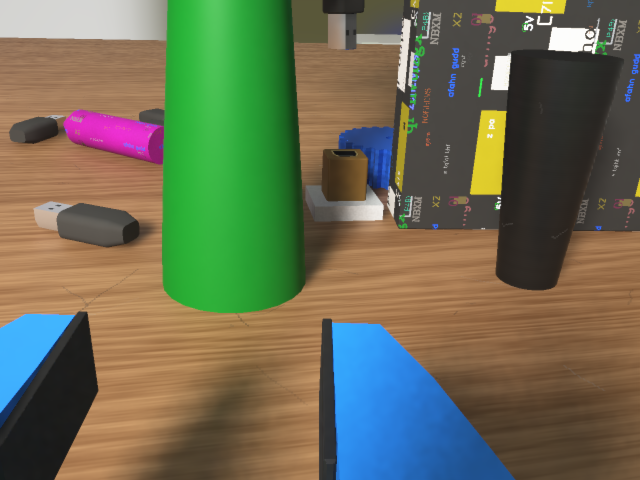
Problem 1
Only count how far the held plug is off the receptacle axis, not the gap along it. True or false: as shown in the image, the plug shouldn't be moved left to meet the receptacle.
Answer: True

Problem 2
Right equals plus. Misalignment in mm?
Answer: -3 mm

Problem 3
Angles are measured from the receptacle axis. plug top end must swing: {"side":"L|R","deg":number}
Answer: {"side":"R","deg":2.8}

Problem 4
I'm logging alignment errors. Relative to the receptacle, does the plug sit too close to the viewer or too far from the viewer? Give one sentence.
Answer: It sits too close to the viewer.

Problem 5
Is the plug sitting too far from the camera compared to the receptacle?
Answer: No

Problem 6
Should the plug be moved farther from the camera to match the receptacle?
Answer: Yes
